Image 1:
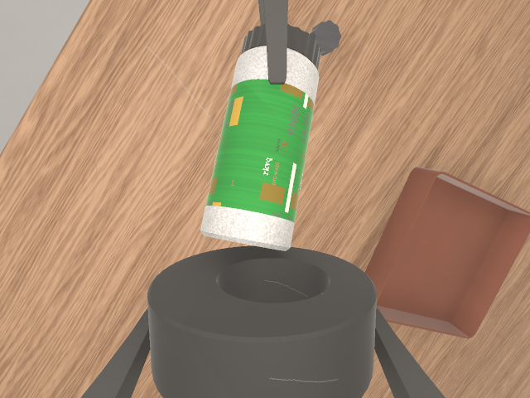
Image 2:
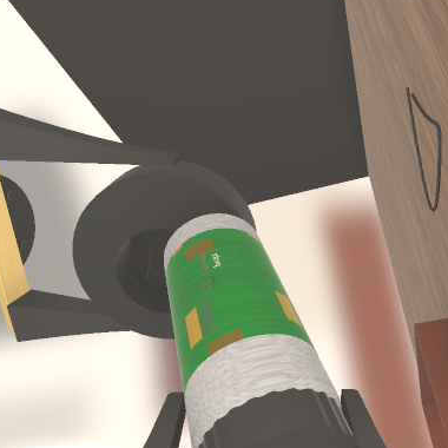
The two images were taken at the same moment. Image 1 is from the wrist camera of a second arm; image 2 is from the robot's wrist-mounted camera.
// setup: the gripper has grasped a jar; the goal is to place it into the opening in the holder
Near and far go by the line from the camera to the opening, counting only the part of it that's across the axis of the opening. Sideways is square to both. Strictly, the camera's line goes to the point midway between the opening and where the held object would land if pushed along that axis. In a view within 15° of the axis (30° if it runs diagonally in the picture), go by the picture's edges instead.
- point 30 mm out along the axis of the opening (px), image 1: (272, 207)
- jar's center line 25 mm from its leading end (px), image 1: (253, 196)
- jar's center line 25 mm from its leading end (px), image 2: (223, 286)
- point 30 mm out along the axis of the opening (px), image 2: (149, 303)

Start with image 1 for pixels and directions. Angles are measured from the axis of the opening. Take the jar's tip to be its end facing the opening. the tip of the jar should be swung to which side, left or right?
right

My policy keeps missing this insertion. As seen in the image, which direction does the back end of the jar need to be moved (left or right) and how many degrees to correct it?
Left, 11 degrees
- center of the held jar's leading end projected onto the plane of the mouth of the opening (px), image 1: (244, 256)
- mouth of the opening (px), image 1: (272, 276)

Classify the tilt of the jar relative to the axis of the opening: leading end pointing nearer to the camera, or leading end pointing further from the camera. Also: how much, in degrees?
15° nearer

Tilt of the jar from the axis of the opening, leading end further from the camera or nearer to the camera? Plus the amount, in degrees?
15° nearer
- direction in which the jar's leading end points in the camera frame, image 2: [-0.28, -0.55, 0.79]
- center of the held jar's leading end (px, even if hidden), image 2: (212, 254)
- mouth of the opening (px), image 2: (163, 272)
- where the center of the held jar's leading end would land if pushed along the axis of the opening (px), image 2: (214, 248)

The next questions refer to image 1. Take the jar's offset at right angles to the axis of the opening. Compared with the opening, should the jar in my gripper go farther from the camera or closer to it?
It should go closer to the camera.

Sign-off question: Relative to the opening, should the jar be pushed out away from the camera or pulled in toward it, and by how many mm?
In toward the camera, 27 mm
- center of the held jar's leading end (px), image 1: (244, 243)
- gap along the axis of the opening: 7 mm
